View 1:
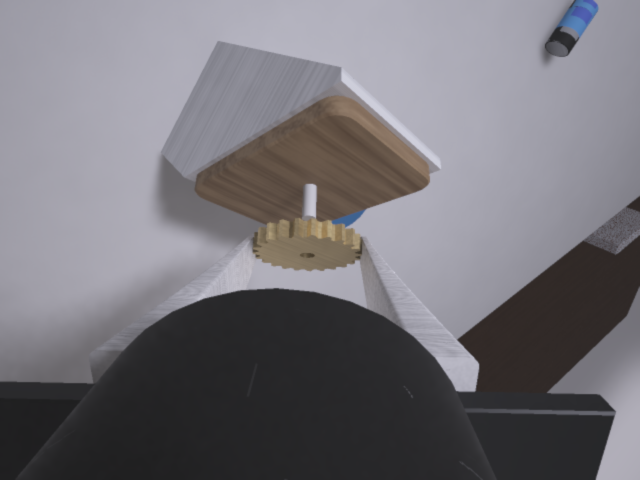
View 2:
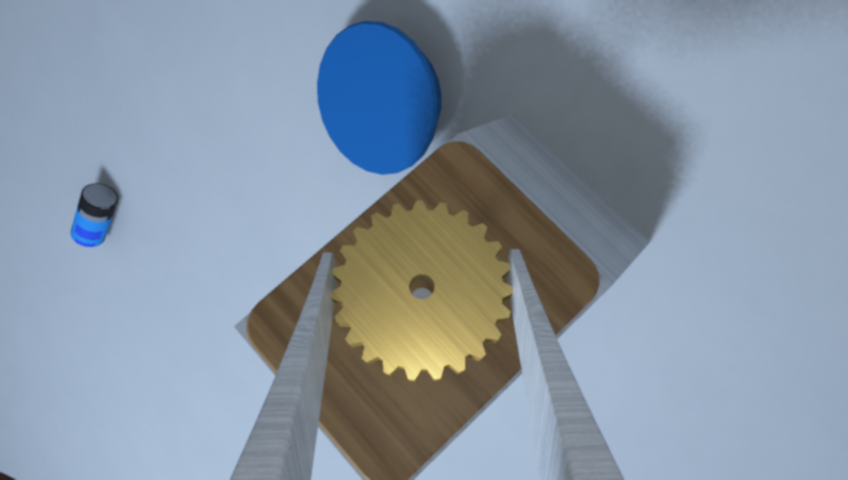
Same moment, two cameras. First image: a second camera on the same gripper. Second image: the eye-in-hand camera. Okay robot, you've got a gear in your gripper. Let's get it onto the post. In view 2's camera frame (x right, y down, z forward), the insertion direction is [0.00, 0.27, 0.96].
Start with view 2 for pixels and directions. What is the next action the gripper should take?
It's lined up and straight, so slide it straight on.
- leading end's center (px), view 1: (307,240)
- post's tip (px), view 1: (308,218)
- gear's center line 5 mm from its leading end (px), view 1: (307,249)
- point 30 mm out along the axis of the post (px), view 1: (306,276)
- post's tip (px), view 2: (421,298)
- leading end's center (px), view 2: (421,291)
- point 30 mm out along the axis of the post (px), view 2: (421,278)
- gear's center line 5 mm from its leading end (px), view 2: (421,288)
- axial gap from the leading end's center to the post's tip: 12 mm
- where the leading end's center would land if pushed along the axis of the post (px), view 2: (422,299)
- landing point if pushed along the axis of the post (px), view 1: (308,218)
